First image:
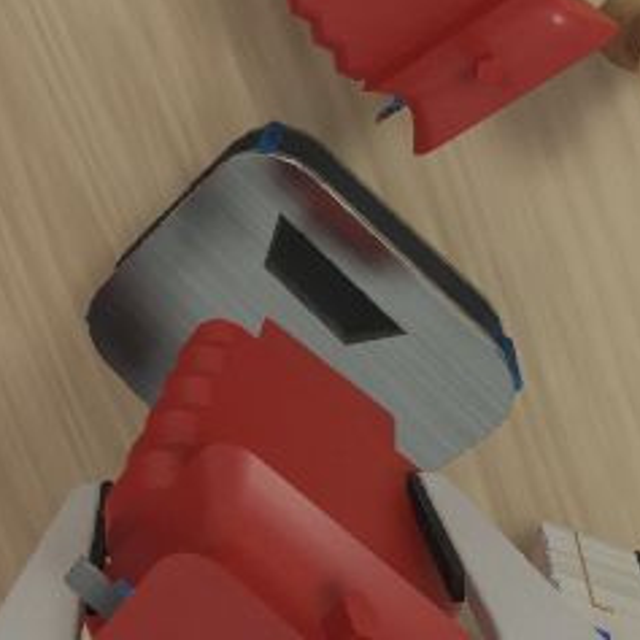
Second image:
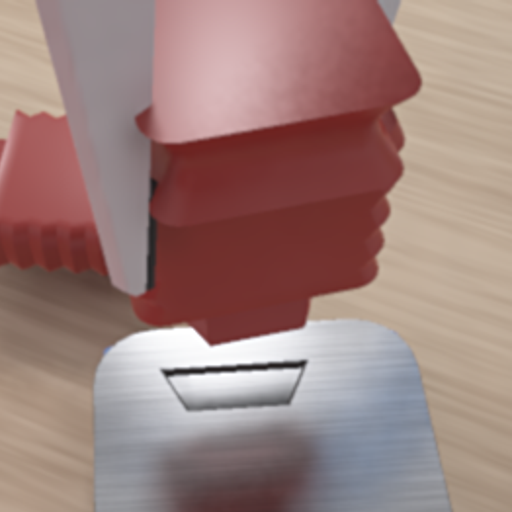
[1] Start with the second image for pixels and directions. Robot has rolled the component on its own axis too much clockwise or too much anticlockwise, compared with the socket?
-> anticlockwise
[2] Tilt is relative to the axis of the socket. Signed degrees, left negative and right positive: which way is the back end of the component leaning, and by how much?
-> -2°
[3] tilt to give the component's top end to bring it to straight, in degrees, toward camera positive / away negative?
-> +3°
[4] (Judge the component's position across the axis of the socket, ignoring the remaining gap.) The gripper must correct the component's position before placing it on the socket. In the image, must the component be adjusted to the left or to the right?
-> To the left
